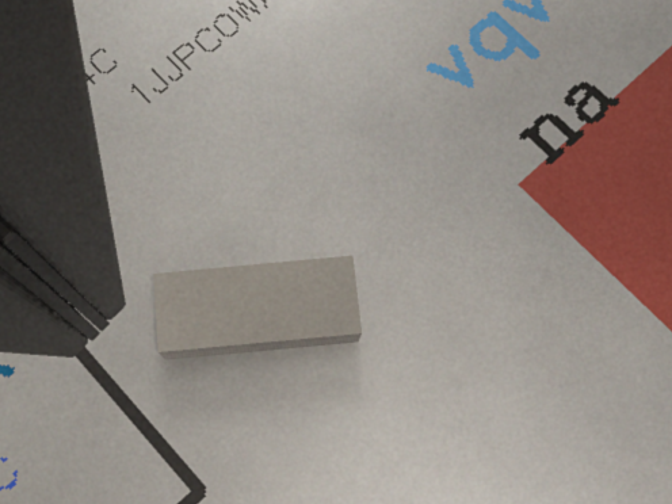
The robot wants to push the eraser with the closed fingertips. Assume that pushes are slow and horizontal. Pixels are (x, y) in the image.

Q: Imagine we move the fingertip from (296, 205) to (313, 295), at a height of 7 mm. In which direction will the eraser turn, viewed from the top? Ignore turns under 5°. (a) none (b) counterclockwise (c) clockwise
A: c
